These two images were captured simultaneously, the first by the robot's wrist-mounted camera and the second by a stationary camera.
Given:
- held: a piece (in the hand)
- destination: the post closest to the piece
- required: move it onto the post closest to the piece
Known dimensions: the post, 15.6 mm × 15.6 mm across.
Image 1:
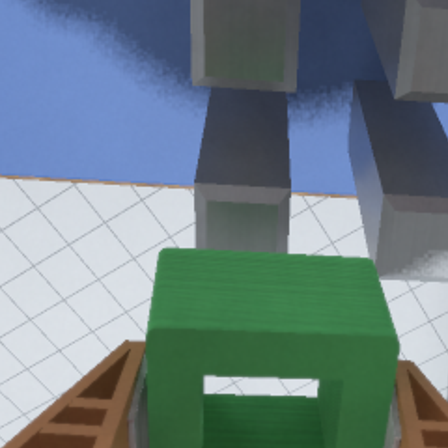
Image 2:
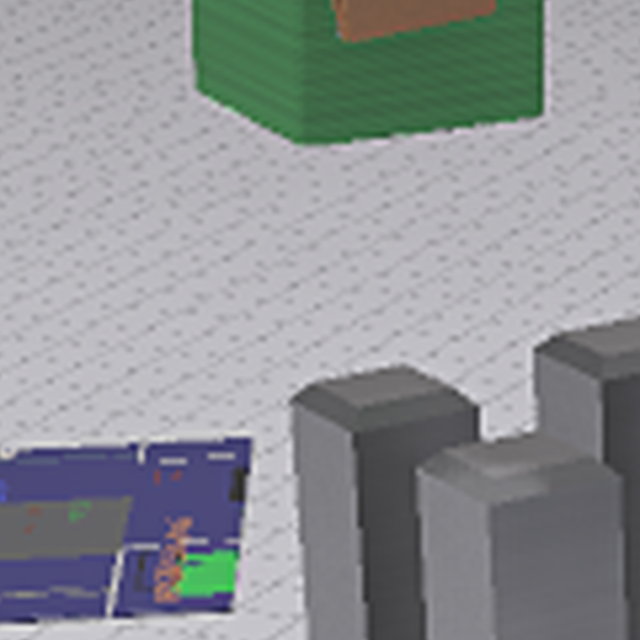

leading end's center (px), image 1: (263, 346)
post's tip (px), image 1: (241, 236)
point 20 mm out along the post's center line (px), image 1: (238, 295)
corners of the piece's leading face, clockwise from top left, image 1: (157, 245), (376, 256), (353, 430), (162, 426)
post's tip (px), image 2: (382, 384)
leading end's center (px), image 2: (366, 103)
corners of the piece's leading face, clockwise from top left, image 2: (190, 90), (426, 61), (547, 118), (302, 149)
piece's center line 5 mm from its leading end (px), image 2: (366, 55)
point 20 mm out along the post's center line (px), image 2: (370, 202)
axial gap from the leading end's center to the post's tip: 31.4 mm
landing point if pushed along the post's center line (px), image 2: (386, 395)
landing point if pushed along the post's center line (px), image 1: (264, 245)
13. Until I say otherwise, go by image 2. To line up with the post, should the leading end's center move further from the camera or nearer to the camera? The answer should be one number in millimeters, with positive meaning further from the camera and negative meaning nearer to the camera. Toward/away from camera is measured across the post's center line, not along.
4.1
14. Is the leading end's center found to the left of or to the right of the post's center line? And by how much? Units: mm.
right, 0.3 mm
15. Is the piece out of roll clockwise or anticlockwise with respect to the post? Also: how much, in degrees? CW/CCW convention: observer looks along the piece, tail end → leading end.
clockwise, 1°
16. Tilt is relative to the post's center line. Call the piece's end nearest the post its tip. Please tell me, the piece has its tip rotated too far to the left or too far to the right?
Too far to the left.
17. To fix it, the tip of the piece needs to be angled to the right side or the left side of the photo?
It needs to be angled to the right side.
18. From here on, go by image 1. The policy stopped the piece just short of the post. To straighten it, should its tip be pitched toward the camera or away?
Its tip should be pitched toward the camera.
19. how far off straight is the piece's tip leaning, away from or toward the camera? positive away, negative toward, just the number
+2°
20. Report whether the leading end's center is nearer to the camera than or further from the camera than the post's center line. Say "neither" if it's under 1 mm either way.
further
